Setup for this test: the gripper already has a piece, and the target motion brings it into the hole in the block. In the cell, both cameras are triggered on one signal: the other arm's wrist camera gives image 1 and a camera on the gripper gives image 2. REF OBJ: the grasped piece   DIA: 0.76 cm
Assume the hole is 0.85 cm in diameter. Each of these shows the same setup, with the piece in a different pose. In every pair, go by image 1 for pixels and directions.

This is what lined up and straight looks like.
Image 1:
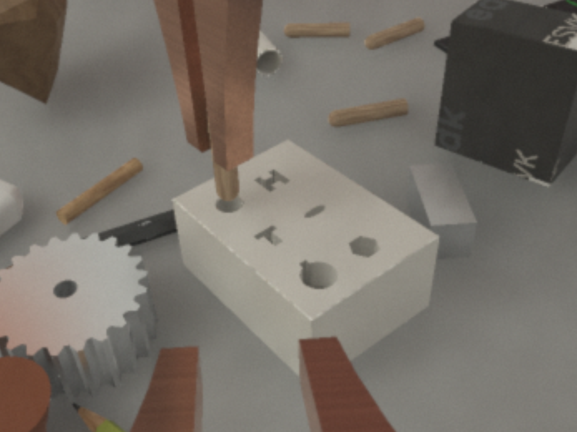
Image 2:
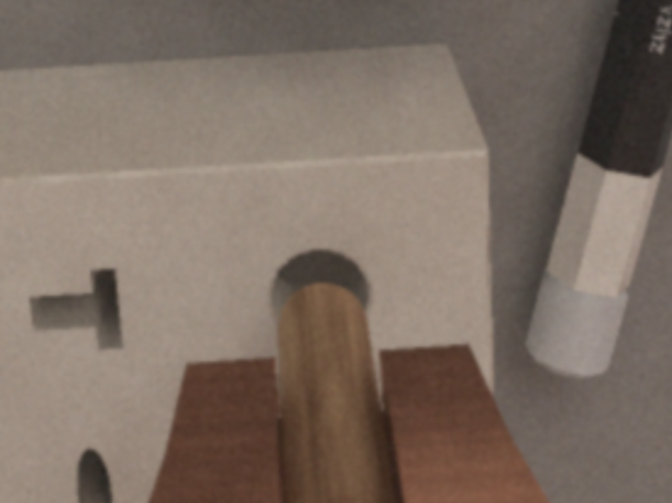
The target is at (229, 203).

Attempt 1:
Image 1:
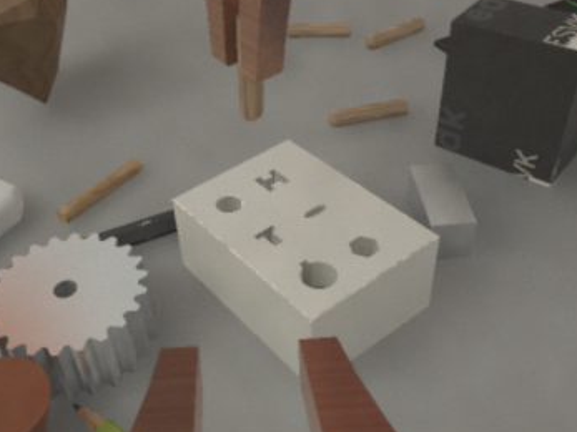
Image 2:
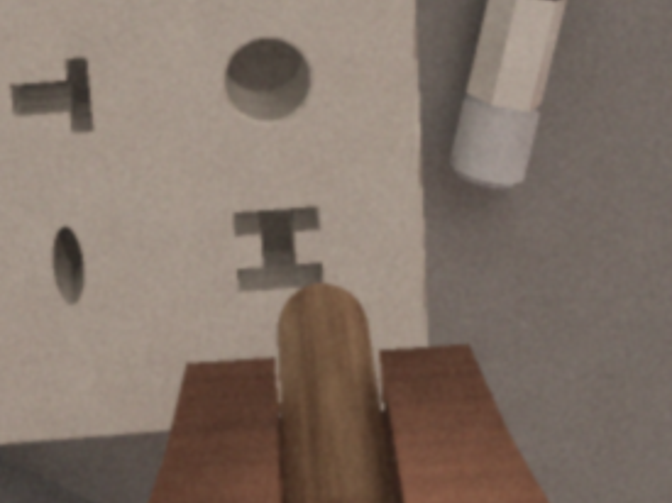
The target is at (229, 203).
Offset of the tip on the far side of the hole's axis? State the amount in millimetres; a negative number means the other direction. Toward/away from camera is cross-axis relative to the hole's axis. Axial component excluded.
9

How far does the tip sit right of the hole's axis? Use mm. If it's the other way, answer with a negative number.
9

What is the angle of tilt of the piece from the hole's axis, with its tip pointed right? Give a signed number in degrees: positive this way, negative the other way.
-3
